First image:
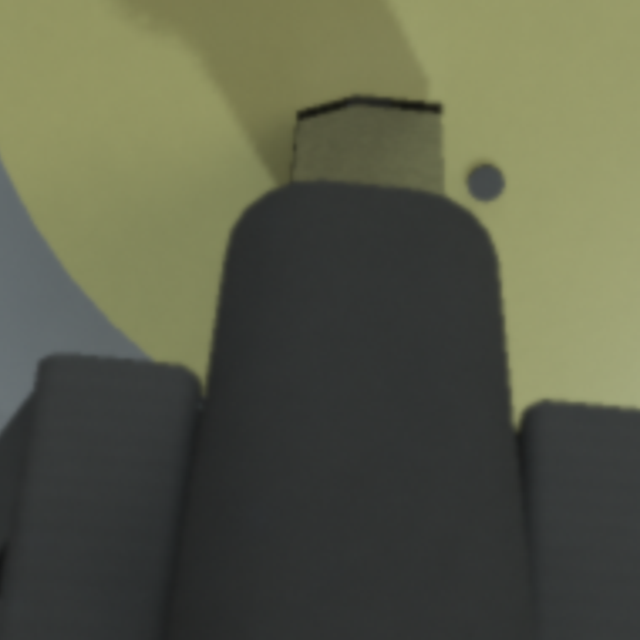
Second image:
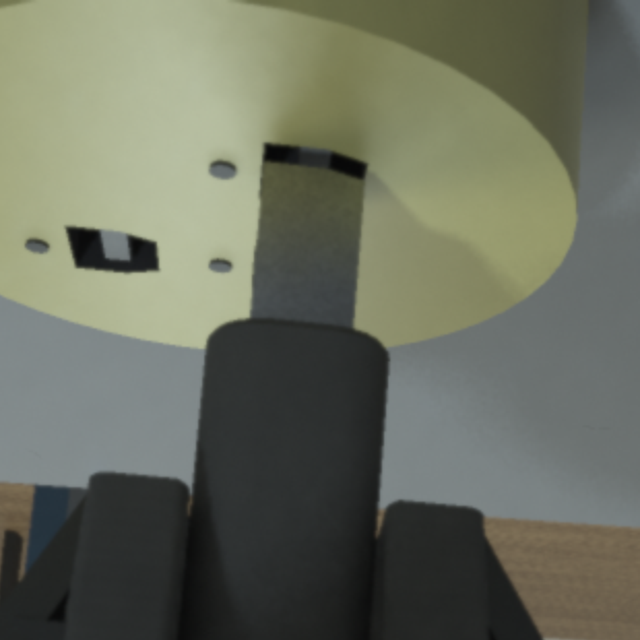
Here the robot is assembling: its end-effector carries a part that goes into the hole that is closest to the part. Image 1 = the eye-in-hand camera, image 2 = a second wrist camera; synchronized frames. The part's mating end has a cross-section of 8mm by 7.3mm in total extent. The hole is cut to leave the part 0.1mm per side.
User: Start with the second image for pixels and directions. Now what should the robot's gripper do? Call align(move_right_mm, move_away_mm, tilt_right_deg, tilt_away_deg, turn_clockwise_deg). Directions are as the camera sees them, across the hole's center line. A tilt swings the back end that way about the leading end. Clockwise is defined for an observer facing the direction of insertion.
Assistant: align(0.0, -0.1, 0, 0, 0)
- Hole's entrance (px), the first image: (363, 169)
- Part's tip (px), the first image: (363, 176)
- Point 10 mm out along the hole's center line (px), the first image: (361, 254)
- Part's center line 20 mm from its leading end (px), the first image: (357, 366)
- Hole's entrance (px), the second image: (312, 177)
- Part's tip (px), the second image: (311, 192)
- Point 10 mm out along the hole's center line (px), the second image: (301, 306)
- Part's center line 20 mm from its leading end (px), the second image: (288, 455)
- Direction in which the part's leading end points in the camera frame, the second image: [0.08, -0.99, 0.15]
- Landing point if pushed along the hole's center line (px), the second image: (312, 178)
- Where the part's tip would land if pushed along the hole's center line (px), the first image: (363, 167)
